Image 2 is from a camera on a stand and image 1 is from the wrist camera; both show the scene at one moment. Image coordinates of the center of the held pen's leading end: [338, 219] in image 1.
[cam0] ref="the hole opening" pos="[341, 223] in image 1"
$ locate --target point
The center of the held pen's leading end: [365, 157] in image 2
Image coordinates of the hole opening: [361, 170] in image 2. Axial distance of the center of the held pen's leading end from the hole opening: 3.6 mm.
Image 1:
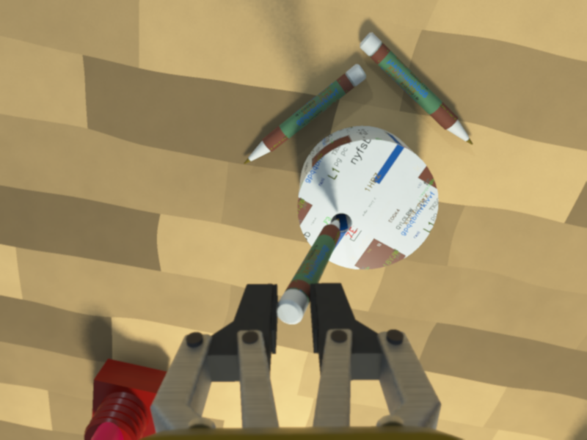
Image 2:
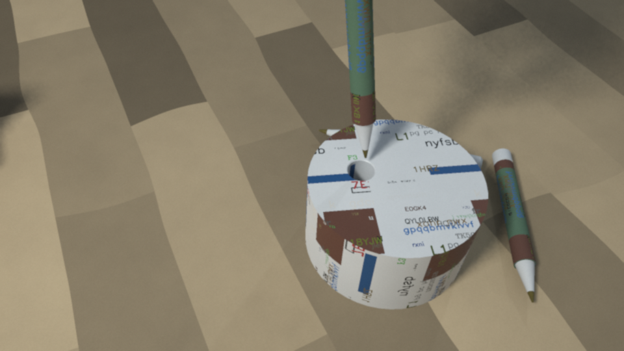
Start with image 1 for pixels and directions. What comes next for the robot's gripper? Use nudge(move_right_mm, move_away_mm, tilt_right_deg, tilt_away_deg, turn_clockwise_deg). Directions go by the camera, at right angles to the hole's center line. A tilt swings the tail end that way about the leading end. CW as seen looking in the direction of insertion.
nudge(1.3, 3.8, 14, 4, 0)
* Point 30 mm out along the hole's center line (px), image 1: [345, 249]
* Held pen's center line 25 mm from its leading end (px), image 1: [327, 238]
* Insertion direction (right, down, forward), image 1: [0.06, -0.38, 0.92]
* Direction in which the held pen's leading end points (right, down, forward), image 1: [0.30, -0.35, 0.89]
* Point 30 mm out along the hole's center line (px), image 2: [369, 116]
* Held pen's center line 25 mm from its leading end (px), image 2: [363, 104]
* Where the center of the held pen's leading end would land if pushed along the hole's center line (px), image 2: [364, 163]
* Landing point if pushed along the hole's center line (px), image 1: [337, 216]
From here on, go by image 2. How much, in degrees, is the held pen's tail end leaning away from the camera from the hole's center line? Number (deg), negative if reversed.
11
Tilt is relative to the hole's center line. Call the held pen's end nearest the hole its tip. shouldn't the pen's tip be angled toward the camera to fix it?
no
